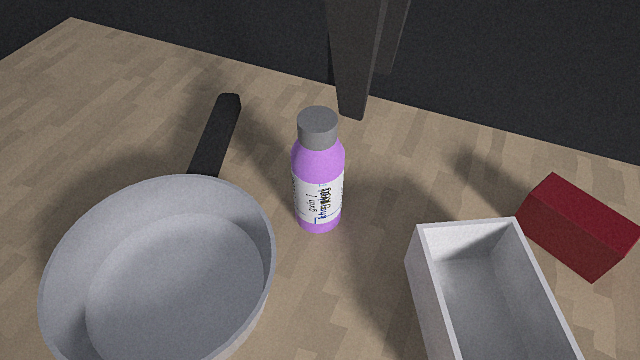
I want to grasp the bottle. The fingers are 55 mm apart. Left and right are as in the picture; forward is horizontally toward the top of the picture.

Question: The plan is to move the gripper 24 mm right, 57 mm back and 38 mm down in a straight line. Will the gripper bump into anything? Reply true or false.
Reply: false
